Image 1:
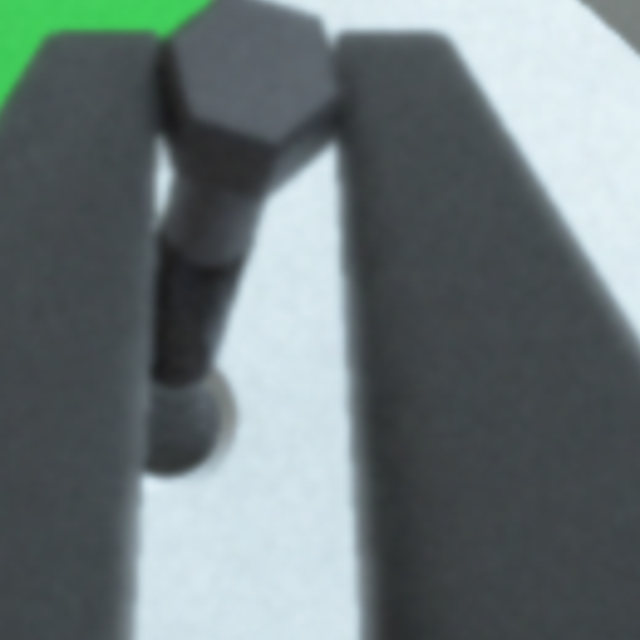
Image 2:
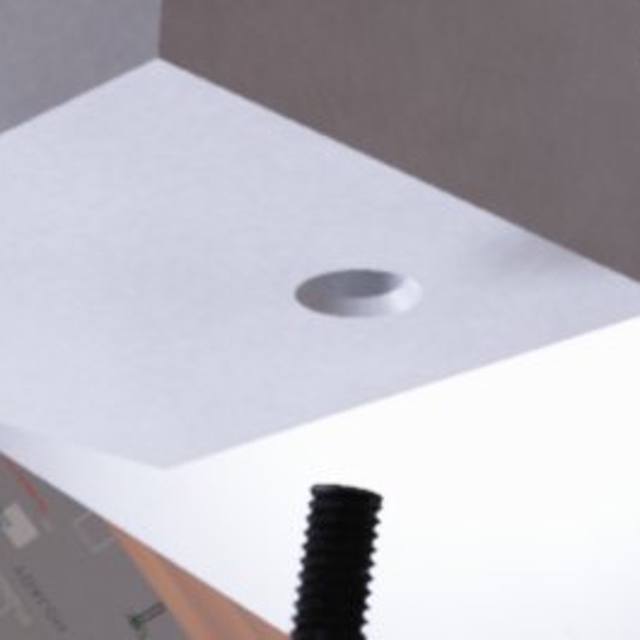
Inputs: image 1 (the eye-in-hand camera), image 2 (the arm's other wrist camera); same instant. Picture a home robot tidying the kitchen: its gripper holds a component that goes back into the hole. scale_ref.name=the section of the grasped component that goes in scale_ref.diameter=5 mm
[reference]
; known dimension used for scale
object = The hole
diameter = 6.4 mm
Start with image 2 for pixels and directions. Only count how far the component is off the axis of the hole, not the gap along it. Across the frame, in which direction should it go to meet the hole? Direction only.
right

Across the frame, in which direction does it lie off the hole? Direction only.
left

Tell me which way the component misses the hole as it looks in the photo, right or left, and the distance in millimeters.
Left, 1 millimeter

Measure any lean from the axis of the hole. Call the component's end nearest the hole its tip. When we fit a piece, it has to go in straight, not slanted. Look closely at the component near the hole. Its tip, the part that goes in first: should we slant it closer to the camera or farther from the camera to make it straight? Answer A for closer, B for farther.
B

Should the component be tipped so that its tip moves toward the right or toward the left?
Its tip should move toward the left.
